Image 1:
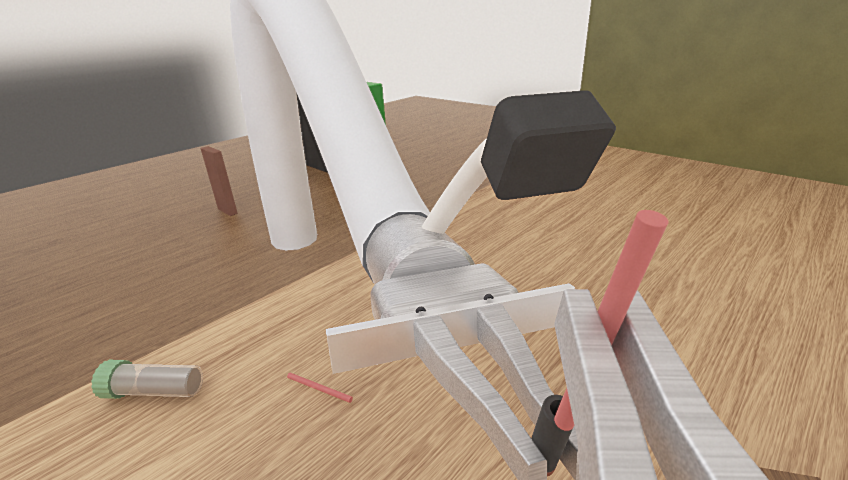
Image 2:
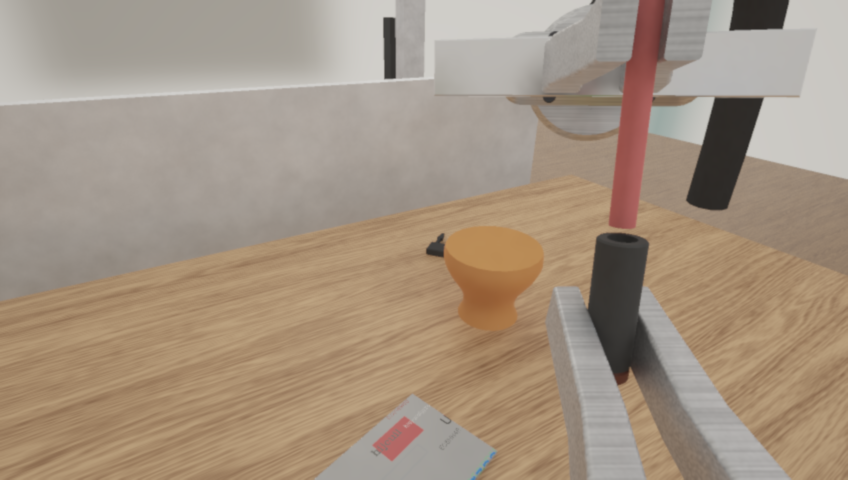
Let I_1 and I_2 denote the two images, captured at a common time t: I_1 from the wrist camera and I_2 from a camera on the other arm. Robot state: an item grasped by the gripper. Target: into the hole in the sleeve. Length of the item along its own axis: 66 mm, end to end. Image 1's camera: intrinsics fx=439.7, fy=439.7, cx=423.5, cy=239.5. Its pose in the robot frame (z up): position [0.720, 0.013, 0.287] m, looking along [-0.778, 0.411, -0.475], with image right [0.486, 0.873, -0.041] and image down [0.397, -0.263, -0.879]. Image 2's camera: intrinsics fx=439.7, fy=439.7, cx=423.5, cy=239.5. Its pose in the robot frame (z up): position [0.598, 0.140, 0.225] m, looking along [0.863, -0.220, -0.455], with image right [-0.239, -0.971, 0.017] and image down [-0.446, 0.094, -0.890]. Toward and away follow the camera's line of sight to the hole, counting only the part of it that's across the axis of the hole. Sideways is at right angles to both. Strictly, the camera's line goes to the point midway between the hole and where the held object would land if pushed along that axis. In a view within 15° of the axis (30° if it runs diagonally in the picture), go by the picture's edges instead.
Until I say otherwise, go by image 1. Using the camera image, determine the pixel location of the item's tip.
(564, 421)

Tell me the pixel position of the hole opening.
(560, 409)

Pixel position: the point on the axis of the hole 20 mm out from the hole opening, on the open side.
(577, 364)

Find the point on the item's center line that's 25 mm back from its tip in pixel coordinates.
(589, 363)

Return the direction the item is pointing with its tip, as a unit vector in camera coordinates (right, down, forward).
[-0.04, 0.79, 0.61]

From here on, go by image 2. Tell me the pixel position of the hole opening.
(622, 238)

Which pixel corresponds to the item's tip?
(621, 225)

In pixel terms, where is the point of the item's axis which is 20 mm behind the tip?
(634, 123)

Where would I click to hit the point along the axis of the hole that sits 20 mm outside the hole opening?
(636, 133)

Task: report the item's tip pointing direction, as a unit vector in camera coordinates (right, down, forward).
[0.01, 0.96, 0.29]

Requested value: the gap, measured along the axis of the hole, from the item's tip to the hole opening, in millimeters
1.5

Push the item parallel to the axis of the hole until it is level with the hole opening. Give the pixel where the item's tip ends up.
(620, 232)

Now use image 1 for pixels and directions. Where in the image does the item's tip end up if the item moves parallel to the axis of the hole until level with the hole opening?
(563, 424)

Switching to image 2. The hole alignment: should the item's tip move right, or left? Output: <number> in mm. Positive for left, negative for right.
-0.4

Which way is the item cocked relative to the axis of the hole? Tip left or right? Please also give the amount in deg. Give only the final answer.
0.8° right

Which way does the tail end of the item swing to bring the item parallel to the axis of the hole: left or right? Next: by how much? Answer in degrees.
0.8° right

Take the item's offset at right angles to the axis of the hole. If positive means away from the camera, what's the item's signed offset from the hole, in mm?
+4.4 mm

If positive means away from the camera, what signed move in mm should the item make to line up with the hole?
-4.4 mm

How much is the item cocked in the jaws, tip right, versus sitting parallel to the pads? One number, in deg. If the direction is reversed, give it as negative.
1.3
